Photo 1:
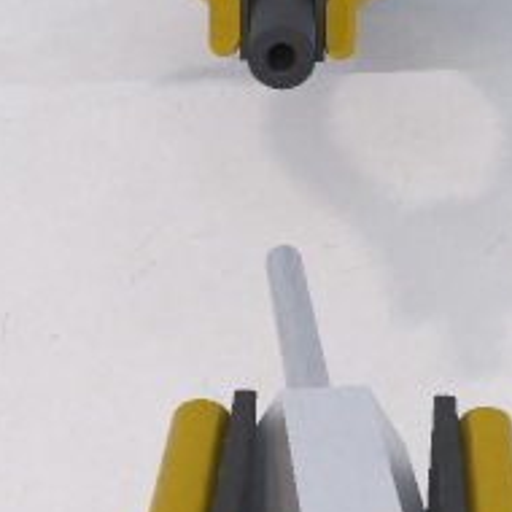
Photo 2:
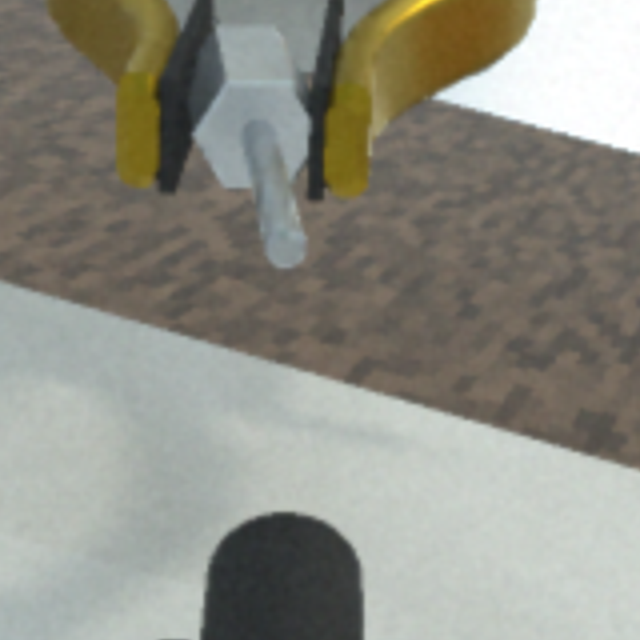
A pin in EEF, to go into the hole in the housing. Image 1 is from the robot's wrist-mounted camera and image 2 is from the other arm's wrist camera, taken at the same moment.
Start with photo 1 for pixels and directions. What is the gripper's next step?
Tilt the pin's tail end 6° left, pivoting on its tip. Shift the pin 0.9 mm left and 1.6 mm towards the camera. Then push it straight in.
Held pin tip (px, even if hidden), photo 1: (282, 259)
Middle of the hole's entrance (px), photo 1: (281, 58)
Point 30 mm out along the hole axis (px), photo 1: (279, 130)
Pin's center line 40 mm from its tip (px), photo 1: (327, 477)
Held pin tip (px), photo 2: (286, 250)
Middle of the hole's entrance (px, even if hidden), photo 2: (284, 578)
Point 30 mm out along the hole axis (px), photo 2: (291, 387)
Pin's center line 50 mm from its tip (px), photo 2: (250, 99)
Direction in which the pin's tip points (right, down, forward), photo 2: [0.15, 0.33, -0.93]
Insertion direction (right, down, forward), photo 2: [0.05, 0.34, -0.94]
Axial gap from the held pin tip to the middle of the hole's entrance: 64.2 mm
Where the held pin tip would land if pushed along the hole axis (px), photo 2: (270, 599)
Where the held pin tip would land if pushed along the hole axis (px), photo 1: (287, 68)
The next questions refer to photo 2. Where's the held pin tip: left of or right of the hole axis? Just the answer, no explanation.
Left
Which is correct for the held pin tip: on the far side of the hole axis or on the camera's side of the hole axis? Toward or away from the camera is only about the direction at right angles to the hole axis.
Far side
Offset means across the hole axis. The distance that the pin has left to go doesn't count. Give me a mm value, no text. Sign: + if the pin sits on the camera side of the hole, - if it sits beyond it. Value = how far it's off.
-1.6
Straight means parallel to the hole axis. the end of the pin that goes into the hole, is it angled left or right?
right
